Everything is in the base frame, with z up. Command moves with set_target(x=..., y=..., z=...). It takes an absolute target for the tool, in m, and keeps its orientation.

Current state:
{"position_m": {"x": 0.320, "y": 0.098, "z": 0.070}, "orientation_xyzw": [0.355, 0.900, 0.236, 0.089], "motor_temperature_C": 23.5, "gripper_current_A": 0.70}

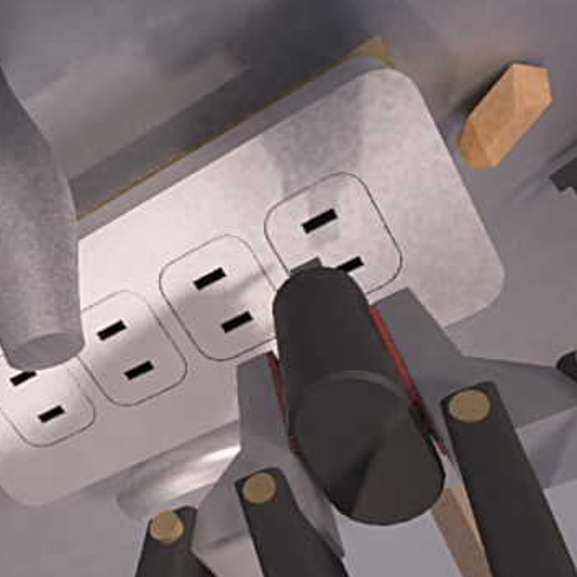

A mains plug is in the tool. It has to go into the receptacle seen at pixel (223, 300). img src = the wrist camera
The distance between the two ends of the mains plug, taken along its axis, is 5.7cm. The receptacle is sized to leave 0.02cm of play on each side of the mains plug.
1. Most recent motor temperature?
23.5 C
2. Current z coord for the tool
0.070
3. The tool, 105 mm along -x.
set_target(x=0.215, y=0.098, z=0.070)
